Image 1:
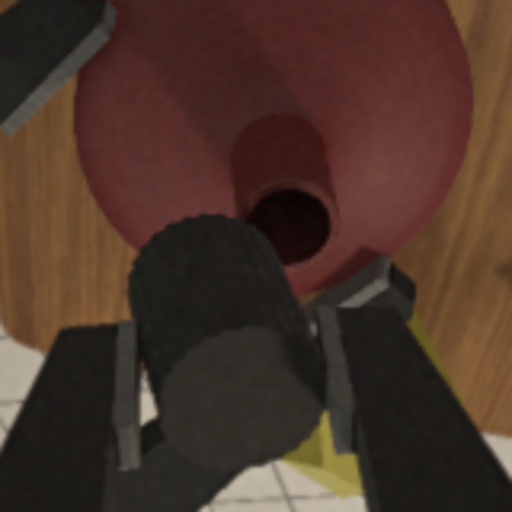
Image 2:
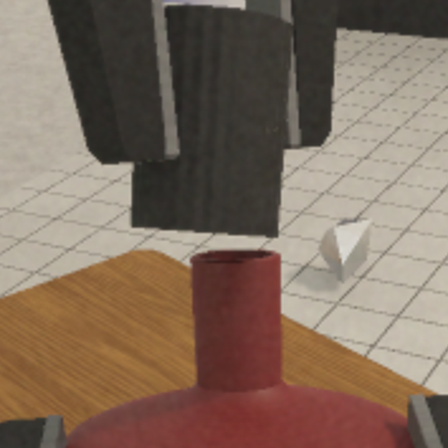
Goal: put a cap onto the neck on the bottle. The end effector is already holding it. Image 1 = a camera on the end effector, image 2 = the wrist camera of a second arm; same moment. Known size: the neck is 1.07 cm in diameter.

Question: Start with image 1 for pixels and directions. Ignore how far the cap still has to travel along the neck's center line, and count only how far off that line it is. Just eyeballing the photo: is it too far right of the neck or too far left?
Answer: It's too far left.
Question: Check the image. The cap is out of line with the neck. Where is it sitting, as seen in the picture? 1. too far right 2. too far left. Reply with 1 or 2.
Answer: 2
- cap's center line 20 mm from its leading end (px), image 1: (243, 396)
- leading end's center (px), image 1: (204, 284)
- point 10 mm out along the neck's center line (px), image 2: (232, 164)
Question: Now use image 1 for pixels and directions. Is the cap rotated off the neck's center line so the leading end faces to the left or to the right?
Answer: left
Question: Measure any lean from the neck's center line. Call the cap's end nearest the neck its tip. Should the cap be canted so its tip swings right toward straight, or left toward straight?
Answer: Right
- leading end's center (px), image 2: (204, 232)
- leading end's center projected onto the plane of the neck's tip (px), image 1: (203, 265)
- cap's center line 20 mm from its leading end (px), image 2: (215, 30)
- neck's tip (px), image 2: (235, 254)
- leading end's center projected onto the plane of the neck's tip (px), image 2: (205, 267)
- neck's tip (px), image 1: (288, 227)
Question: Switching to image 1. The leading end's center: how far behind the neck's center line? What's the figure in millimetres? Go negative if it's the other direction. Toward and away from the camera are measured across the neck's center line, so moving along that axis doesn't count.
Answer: 3.4
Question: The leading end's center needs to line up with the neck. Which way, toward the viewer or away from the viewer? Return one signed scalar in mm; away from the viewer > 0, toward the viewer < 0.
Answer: -3.4
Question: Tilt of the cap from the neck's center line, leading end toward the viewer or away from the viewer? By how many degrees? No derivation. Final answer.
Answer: away, 0.1°
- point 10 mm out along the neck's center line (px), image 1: (296, 279)
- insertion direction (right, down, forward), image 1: [-0.04, -0.66, 0.75]
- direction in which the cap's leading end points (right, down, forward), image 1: [-0.19, -0.63, 0.75]
